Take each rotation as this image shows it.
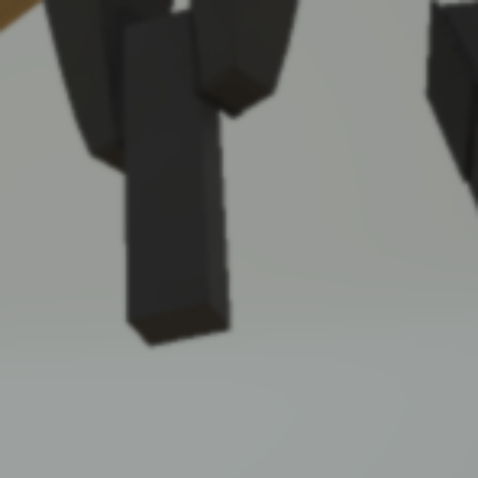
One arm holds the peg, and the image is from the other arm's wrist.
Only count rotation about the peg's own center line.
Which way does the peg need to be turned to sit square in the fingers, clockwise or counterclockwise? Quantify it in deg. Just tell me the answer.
22° counterclockwise
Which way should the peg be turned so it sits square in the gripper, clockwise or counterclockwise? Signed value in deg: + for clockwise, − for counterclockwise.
-22
